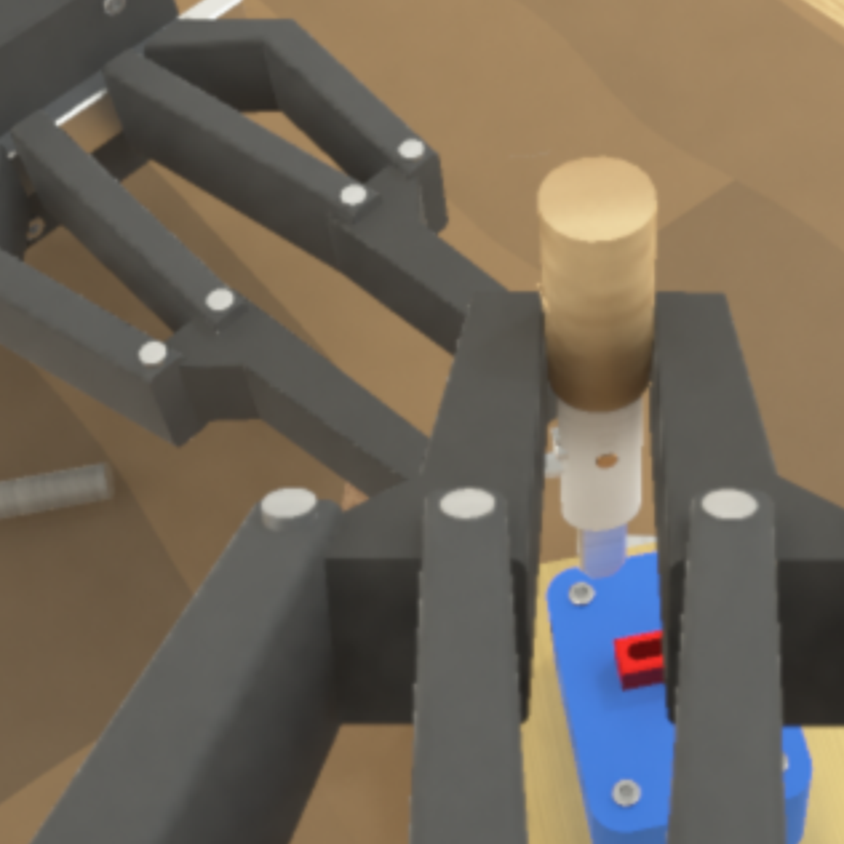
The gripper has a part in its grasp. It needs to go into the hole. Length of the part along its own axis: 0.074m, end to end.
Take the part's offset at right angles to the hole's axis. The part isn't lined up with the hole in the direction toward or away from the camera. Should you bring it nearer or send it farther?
Farther

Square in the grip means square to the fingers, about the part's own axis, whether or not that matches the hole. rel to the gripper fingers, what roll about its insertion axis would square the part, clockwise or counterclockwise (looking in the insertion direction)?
clockwise

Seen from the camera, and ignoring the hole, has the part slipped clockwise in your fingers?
No

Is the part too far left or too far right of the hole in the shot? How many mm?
Left, 6.5 mm

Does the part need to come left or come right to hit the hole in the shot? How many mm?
Right, 6.5 mm

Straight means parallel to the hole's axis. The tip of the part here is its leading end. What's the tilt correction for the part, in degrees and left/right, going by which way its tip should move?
2° right

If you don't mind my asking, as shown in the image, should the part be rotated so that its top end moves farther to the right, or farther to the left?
Its top end should move 2° farther to the left.
